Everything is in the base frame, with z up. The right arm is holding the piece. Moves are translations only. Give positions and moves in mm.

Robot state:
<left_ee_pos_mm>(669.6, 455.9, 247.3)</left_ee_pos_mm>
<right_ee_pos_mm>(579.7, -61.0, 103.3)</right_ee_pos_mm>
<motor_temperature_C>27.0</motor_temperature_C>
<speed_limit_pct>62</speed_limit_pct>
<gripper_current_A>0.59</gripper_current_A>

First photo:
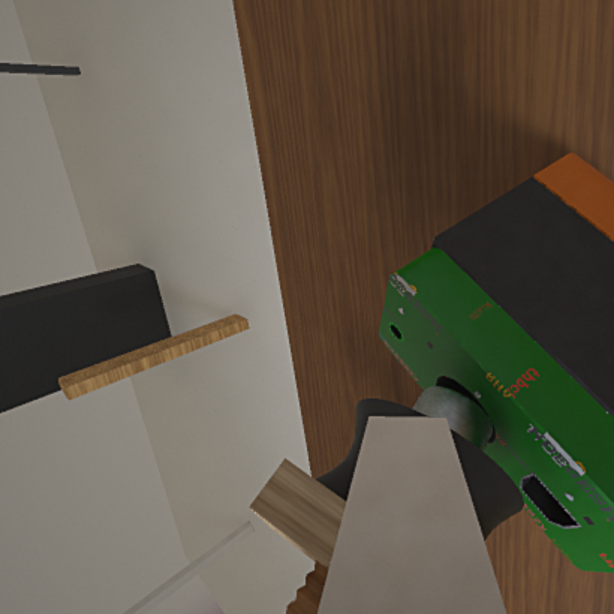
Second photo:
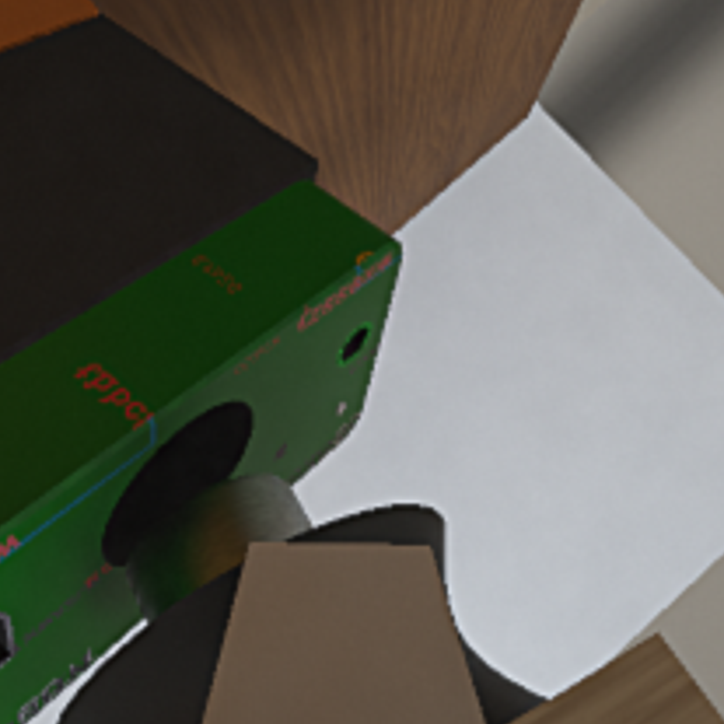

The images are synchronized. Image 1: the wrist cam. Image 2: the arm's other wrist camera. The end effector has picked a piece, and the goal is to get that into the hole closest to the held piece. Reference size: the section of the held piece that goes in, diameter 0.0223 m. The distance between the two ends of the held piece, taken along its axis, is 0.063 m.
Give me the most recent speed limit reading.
62%
